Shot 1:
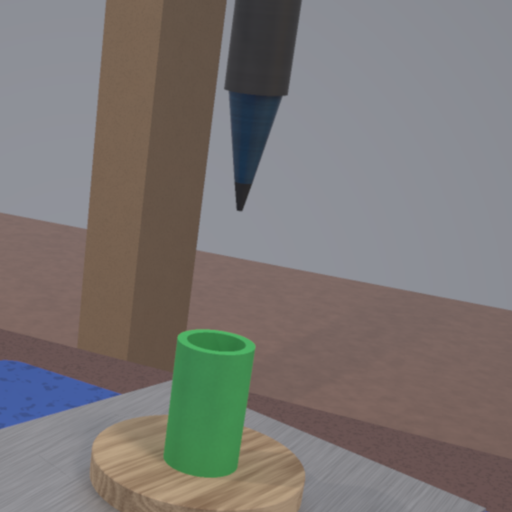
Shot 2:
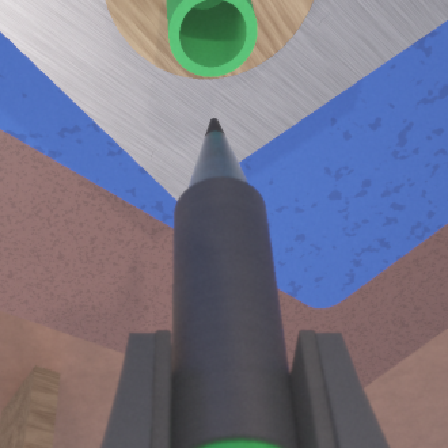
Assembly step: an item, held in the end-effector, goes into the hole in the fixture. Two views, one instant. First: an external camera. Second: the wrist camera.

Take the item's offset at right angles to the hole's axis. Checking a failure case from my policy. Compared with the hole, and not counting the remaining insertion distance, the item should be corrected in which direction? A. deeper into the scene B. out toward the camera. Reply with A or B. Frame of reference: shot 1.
A
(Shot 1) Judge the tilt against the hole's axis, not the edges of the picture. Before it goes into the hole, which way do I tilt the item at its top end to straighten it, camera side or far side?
Far side
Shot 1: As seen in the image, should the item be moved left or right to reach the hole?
Left
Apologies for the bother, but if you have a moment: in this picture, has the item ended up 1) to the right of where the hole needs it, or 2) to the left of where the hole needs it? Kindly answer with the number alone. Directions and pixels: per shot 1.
1
